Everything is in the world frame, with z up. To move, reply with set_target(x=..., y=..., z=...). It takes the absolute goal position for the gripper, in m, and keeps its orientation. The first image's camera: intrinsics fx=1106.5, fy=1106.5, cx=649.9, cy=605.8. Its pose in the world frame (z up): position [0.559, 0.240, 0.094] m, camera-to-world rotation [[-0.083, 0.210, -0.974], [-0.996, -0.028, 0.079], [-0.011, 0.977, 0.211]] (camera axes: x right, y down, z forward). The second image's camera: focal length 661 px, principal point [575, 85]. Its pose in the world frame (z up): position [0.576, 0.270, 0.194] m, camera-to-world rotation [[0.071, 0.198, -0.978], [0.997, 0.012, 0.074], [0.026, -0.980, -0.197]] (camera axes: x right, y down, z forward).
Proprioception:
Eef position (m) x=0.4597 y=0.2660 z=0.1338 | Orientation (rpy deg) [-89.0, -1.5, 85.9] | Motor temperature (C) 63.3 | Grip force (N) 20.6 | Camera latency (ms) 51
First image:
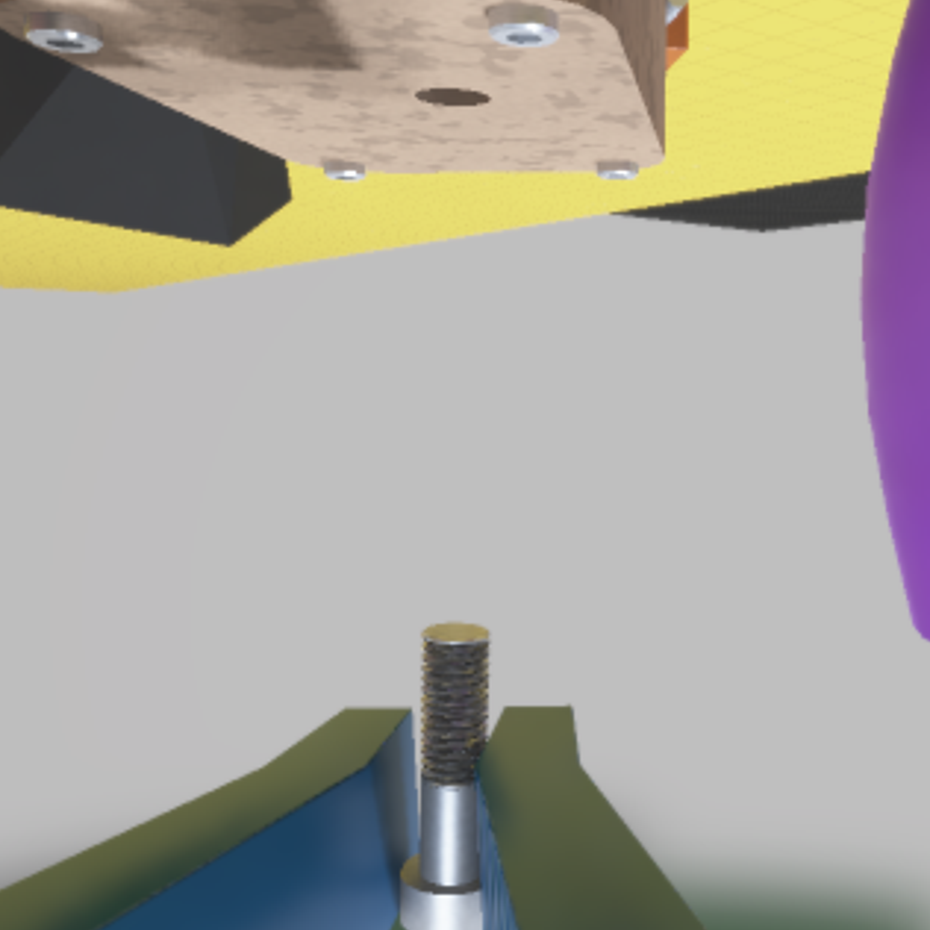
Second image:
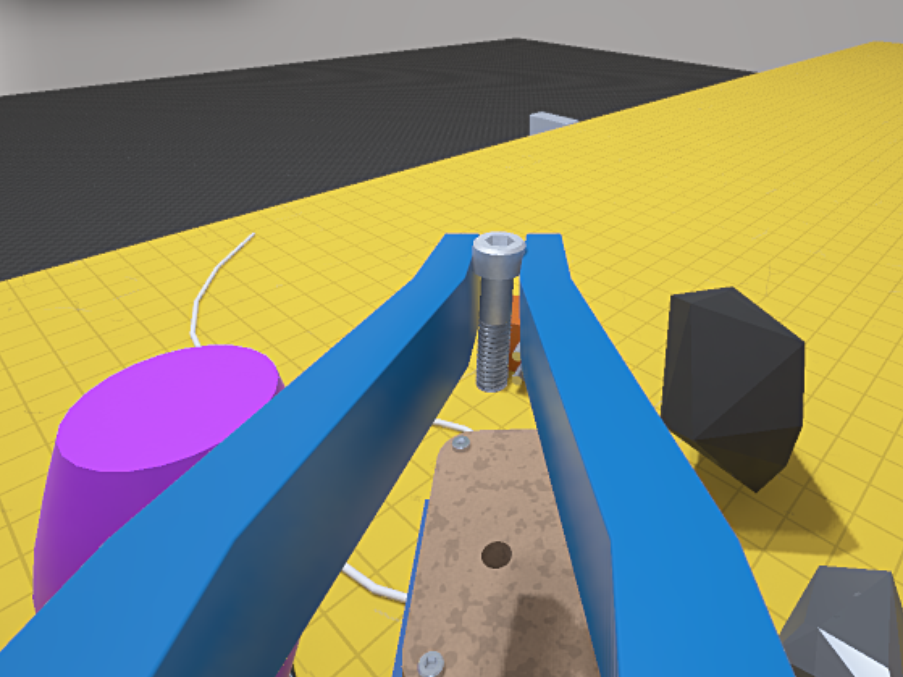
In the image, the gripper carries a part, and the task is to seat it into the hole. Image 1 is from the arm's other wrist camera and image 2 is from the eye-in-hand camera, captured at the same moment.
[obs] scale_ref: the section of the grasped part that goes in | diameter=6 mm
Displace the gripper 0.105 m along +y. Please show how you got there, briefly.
Now at x=0.4597 y=0.2660 z=0.1338
Move by x=0.0000 y=0.1050 z=0.0000
x: 0.4597 + 0.0000 = 0.4597
y: 0.2660 + 0.1050 = 0.3710
z: 0.1338 + 0.0000 = 0.1338
=> set_target(x=0.4597, y=0.3710, z=0.1338)

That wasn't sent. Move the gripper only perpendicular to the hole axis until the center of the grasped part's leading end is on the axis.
set_target(x=0.4532, y=0.2668, z=0.1338)
